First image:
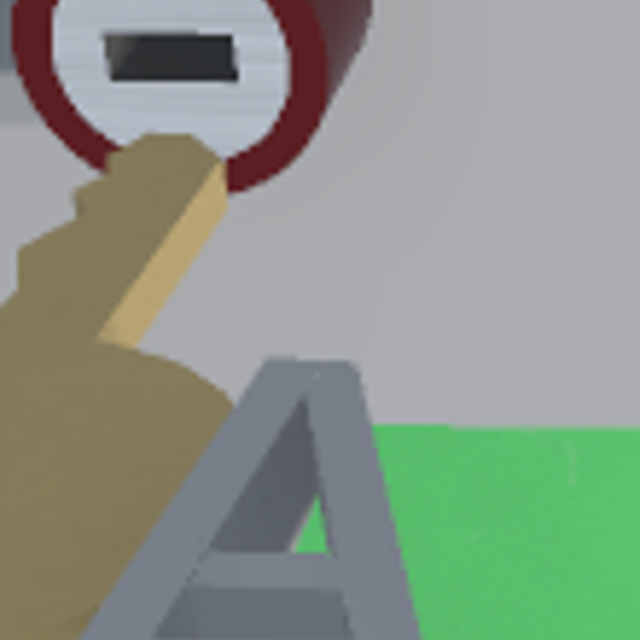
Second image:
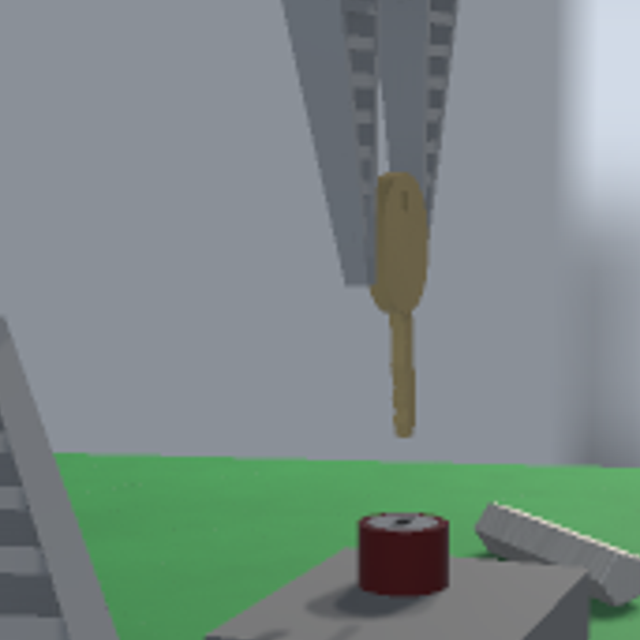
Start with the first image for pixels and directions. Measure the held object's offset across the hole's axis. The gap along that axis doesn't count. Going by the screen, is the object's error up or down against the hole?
The error is up on the screen.

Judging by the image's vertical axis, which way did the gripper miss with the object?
Up

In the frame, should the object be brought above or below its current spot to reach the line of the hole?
Below

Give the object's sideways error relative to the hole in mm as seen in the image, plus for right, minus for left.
+4.4 mm

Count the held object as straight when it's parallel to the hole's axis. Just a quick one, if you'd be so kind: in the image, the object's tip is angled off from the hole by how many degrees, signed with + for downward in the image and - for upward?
+2°

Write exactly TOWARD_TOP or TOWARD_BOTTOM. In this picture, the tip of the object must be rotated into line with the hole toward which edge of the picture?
TOWARD_TOP

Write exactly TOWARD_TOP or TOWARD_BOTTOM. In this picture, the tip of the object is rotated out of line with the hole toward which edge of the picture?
TOWARD_BOTTOM
